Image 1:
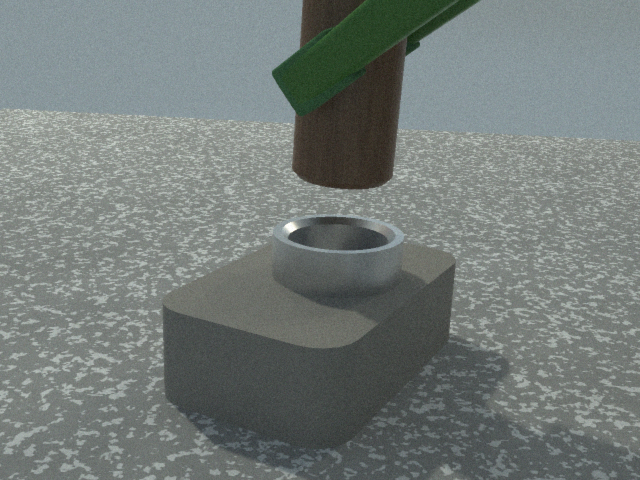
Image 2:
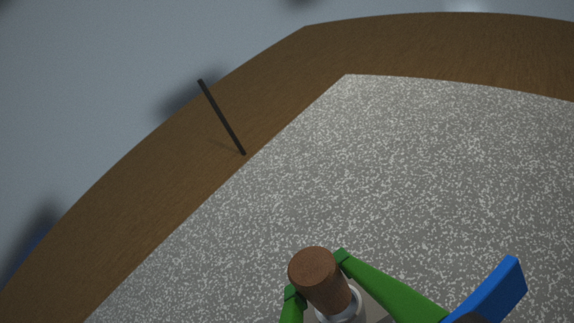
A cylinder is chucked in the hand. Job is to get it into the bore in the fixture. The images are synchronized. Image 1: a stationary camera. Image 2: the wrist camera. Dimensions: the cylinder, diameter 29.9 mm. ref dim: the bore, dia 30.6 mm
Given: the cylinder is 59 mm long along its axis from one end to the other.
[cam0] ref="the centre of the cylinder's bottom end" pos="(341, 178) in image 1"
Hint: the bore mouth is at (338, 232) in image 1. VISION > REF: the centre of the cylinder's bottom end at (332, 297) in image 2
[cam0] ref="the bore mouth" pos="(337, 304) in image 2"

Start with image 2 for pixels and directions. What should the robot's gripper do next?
It's lined up and straight, so guide it straight in.
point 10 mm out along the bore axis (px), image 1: (339, 200)
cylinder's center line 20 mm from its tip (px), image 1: (347, 110)
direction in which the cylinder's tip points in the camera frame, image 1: [-0.07, 0.95, 0.31]
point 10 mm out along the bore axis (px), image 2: (334, 300)
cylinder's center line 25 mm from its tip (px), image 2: (324, 286)
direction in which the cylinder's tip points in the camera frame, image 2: [0.36, 0.71, 0.60]
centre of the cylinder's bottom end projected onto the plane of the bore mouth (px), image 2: (337, 304)
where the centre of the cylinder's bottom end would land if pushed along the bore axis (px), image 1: (339, 232)
